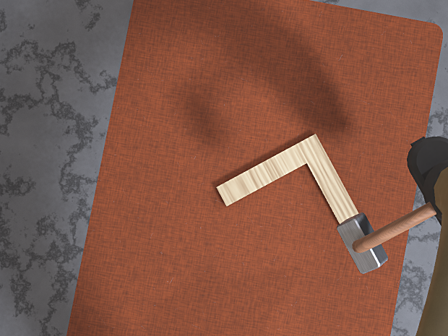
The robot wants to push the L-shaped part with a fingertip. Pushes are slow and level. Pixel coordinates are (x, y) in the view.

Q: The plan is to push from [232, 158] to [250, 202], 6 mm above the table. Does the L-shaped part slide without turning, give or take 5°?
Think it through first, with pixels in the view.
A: In the view, it goes mostly down.
The center of mass is at [301, 183].
The push's line passes left of the center of mass.
Pushing down, left of the center of mass, turns it counterclockwise.
Answer: No
